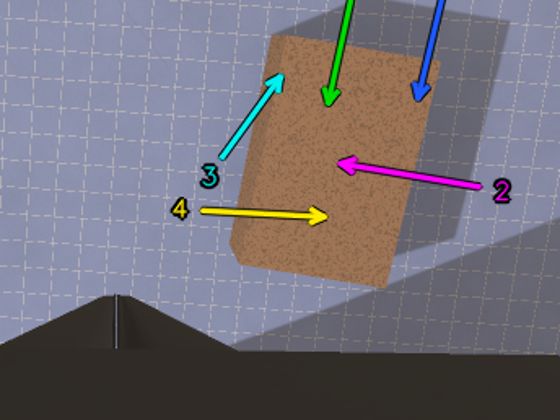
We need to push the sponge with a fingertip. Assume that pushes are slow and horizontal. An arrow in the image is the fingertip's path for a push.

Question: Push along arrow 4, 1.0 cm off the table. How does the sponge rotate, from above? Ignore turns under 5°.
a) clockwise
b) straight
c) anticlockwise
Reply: c
